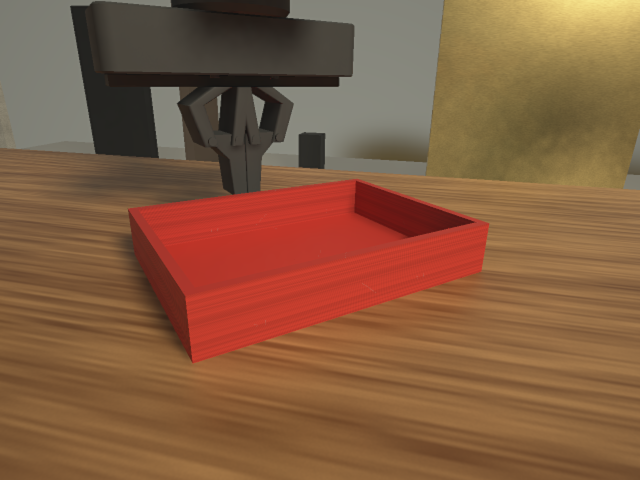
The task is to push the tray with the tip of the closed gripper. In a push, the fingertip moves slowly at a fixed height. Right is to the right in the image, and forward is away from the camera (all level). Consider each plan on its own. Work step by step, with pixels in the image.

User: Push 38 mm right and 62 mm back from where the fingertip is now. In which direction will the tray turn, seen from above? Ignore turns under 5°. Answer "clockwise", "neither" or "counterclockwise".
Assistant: Center of mass: (302, 248)
Path: (241, 190) to (298, 224)
The line of the push goes through the center of mass.
That leaves almost no lever to turn it.
Answer: neither

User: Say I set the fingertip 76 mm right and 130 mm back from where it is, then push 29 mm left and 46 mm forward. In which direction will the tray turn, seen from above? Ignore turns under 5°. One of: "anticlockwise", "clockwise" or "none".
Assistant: Center of mass: (302, 248)
Path: (401, 293) to (317, 241)
Looking along the push, its line passes 4 mm left of the center of mass.
That leaves almost no lever to turn it.
Answer: none

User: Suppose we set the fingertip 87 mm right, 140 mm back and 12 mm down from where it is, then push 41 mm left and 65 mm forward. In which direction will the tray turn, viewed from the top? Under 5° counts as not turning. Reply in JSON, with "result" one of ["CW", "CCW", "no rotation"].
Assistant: Center of mass: (302, 248)
Path: (437, 338) to (313, 257)
The line of the push goes through the center of mass.
That leaves almost no lever to turn it.
Answer: {"result": "no rotation"}

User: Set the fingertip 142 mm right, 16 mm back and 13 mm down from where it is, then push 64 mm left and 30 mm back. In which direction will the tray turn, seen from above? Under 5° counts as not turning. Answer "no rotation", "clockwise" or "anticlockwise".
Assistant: Center of mass: (302, 248)
Path: (477, 221) to (375, 238)
Looking along the push, its line passes 1 mm right of the center of mass.
That leaves almost no lever to turn it.
Answer: no rotation

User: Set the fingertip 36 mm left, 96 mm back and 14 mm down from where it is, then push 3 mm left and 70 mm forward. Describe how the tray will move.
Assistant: Center of mass: (302, 248)
Path: (117, 280) to (166, 225)
Looking along the push, its line passes 78 mm left of the center of mass.
Pushing on the left turns it clockwise.
Answer: It slides, and turns clockwise by about 20° (seen from above).

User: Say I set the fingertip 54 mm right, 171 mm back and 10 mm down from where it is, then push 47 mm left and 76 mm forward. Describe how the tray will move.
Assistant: Center of mass: (302, 248)
Path: (341, 402) to (222, 272)
Looking along the push, its line passes 43 mm left of the center of mass.
Pushing on the left turns it clockwise.
Answer: It slides, and turns clockwise by about 25° (seen from above).
